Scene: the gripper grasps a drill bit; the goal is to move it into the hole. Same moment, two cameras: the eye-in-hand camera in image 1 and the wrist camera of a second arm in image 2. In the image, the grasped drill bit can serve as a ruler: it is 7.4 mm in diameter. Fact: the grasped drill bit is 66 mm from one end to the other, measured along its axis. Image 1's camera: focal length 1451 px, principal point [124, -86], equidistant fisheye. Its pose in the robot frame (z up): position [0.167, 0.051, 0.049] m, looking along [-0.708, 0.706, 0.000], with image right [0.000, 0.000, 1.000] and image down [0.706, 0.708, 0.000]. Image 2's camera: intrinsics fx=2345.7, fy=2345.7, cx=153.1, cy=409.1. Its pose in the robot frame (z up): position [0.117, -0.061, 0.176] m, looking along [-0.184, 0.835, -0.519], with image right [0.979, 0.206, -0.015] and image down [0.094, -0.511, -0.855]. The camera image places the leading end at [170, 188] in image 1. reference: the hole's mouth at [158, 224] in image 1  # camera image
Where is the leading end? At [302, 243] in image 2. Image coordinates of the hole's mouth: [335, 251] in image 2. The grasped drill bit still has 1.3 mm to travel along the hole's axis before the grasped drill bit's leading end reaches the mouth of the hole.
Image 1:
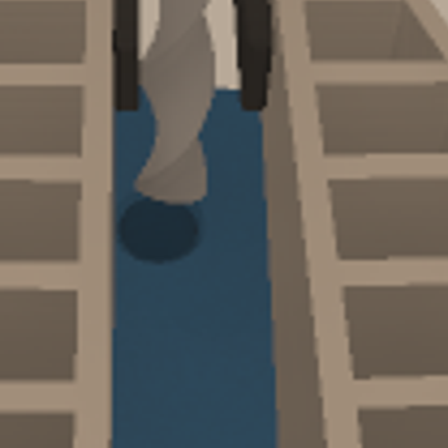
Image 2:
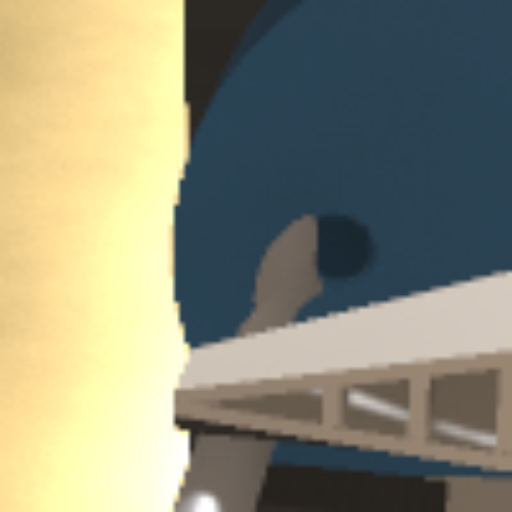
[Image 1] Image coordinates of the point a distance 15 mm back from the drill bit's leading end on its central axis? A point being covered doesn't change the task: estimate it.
[174, 101]

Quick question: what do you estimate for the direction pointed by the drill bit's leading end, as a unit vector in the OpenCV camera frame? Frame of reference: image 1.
[0.00, 0.71, 0.71]

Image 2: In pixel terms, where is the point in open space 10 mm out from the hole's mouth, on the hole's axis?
[322, 292]

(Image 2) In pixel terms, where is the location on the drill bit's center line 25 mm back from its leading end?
[266, 351]

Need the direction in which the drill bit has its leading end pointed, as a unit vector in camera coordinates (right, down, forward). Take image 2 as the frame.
[0.21, -0.51, 0.83]

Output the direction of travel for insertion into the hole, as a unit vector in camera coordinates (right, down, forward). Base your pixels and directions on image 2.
[0.21, -0.51, 0.83]

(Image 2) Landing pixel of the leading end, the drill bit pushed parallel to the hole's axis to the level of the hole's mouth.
[304, 238]

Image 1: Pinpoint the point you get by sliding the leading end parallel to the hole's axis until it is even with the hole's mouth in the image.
[170, 195]

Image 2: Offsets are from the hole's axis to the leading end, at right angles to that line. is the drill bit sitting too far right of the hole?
no

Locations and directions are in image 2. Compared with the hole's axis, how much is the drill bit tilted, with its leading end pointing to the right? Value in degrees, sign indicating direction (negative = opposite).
0
